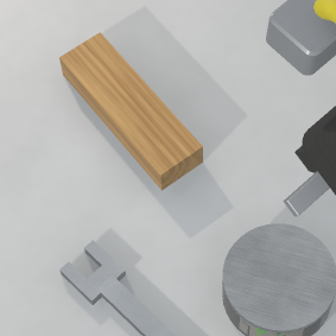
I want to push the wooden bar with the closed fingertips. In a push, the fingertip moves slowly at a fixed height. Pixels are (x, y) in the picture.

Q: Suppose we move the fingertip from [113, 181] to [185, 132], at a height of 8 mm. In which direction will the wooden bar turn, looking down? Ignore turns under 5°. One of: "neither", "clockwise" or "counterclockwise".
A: counterclockwise
